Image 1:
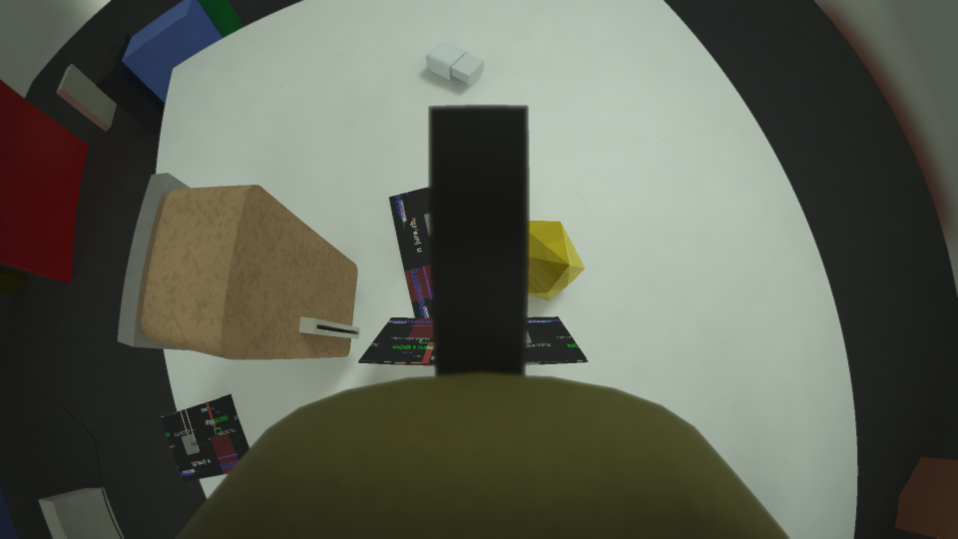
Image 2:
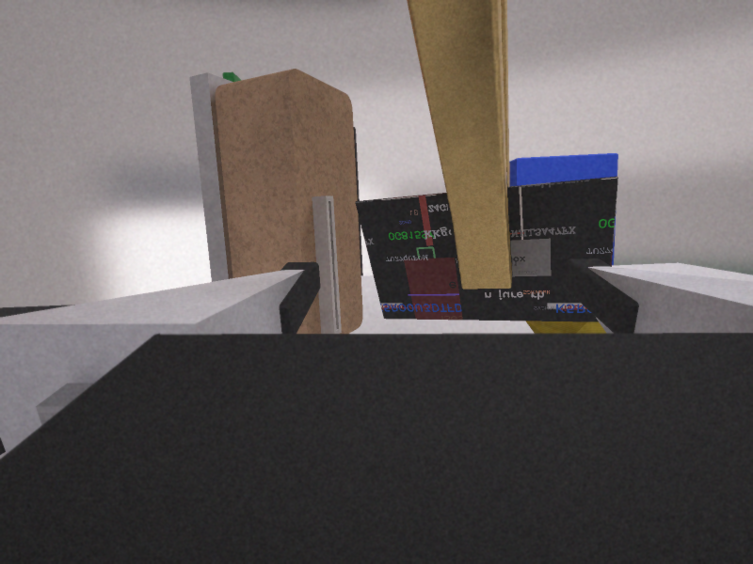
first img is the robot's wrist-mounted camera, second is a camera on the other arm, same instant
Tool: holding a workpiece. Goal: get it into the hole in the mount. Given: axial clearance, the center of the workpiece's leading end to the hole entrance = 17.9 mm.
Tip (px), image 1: [376, 336]
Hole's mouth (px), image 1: [340, 330]
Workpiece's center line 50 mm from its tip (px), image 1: [489, 337]
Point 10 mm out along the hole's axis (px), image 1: [361, 332]
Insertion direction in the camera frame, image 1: [-1.00, -0.06, -0.02]
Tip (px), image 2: [370, 264]
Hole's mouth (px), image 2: [333, 266]
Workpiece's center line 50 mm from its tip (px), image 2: [499, 259]
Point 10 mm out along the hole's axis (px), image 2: [354, 267]
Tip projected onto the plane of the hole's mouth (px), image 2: [332, 264]
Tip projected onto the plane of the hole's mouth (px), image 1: [339, 332]

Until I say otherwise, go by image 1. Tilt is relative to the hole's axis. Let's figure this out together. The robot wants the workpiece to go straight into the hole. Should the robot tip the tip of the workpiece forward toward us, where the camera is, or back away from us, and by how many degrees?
Forward toward us, 2 degrees.

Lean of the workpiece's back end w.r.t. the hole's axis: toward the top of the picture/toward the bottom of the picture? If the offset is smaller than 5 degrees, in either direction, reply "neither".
neither

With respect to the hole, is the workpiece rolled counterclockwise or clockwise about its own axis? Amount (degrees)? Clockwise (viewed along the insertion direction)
Counterclockwise, 23 degrees

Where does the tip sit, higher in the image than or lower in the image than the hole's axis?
Lower

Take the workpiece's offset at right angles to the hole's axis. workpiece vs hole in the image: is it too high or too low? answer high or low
low

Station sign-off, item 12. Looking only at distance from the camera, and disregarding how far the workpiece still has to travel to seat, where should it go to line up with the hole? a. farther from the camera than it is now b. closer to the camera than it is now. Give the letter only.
a

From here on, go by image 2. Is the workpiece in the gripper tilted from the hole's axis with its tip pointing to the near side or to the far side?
Near side

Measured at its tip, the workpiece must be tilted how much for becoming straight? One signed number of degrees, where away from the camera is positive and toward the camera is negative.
+3°
